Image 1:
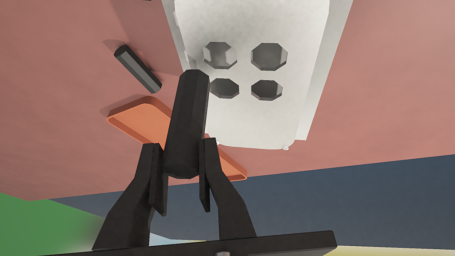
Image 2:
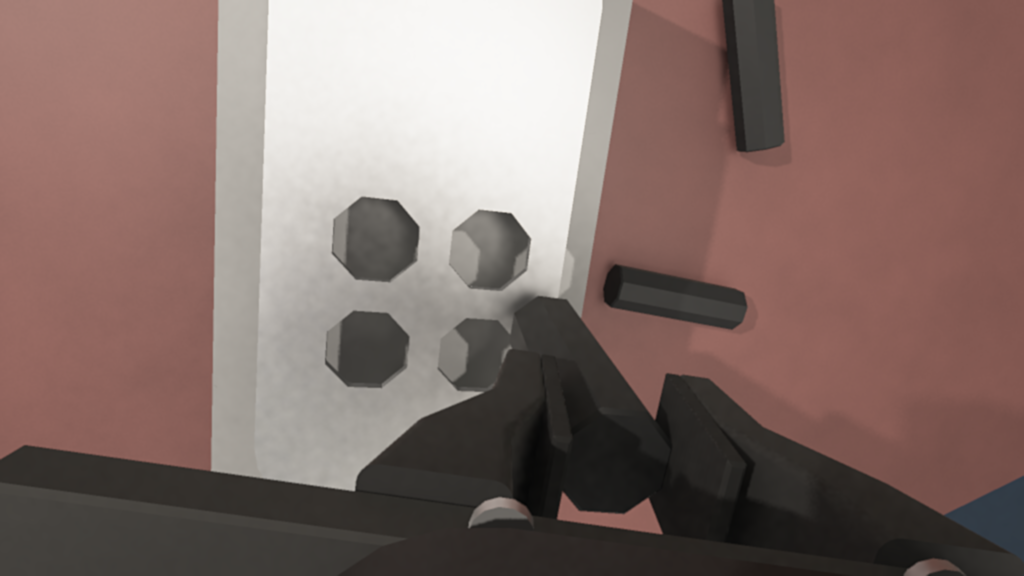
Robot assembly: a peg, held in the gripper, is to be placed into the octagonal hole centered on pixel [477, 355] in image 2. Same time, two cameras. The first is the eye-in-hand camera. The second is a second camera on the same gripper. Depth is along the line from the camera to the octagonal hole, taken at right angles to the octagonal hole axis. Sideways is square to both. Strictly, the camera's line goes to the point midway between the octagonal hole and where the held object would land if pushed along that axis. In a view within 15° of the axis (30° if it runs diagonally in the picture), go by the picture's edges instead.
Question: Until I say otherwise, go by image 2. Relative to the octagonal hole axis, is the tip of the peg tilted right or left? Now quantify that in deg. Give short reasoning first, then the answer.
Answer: Tip at (545, 330)
50 mm back along its center line: (599, 435)
If it were straight, that would be at (627, 428)
The difference has a component of 27.2 px left
At about 6.32 px/mm, that's 27.2 / 6.32 = 4.3 mm
Its rear end leans asin(4.3 / 50) = 5° that way, so its tip points right
Final answer: 5° right
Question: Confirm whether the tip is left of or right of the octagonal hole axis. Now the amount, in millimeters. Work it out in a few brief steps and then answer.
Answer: Tip at (545, 330), octagonal hole at (477, 355)
Gap along the axis ≈ 8.4 mm
Pushed straight in, it lands at (537, 319)
Its miss has a component of 69.7 px right
Scale that way ≈ 3.95 px/mm
Offset = 69.7 / 3.95 = 17.6 mm
Final answer: 17.6 mm right
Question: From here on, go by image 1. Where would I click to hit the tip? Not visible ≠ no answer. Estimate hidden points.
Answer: (195, 79)
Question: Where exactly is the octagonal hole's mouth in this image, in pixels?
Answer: (219, 56)
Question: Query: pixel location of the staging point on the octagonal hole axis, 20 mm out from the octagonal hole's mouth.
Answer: (213, 83)
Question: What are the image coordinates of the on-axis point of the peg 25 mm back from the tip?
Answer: (189, 113)
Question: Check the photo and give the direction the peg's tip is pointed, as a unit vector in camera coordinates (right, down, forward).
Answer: [0.05, -0.82, 0.57]
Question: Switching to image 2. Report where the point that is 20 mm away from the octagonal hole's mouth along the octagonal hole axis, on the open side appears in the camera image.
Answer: (490, 388)
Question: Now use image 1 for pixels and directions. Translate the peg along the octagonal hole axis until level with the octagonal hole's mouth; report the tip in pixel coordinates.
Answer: (198, 69)
